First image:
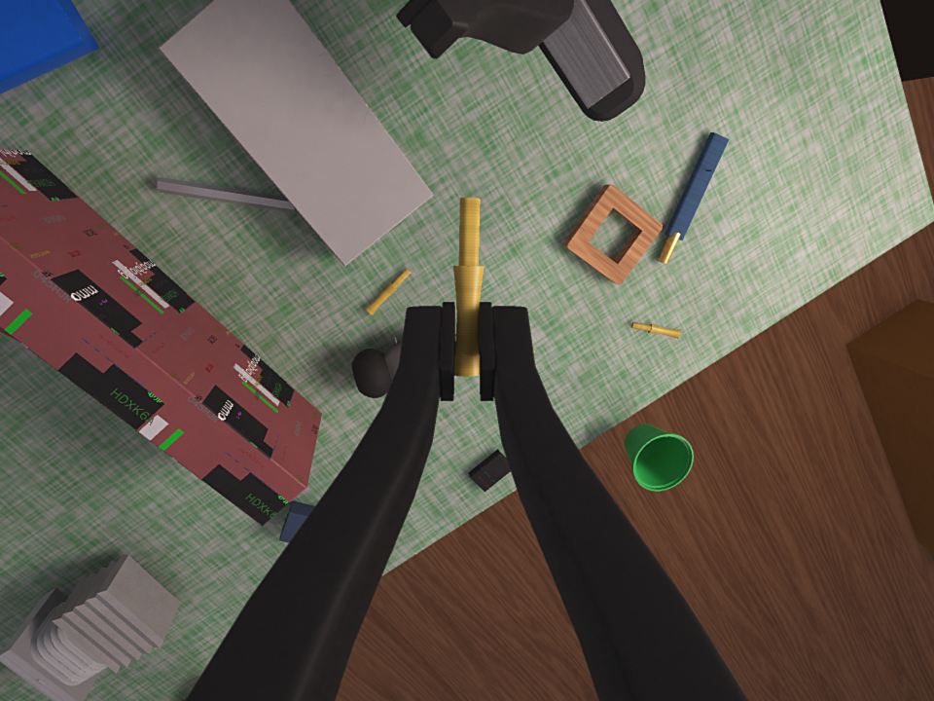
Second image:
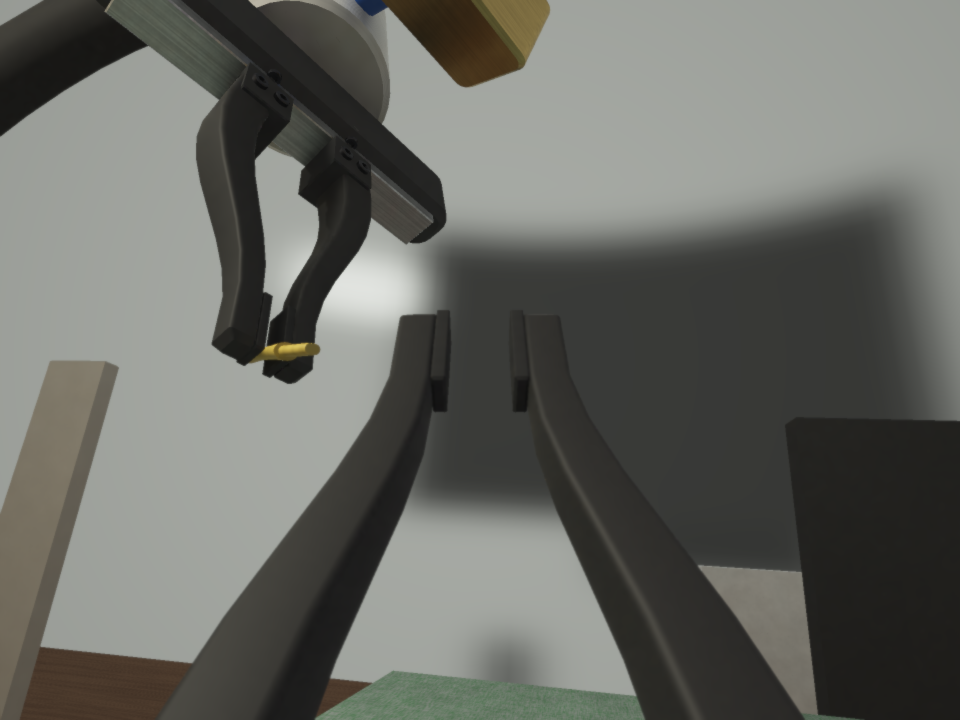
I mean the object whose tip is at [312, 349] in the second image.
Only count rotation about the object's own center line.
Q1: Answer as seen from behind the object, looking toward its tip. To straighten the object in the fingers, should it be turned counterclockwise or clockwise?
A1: counterclockwise
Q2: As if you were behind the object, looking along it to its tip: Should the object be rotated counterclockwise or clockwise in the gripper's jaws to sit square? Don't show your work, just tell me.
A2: counterclockwise
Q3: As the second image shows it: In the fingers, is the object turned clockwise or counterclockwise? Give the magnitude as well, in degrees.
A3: 18° counterclockwise
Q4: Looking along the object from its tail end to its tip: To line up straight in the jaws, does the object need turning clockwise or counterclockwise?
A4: counterclockwise
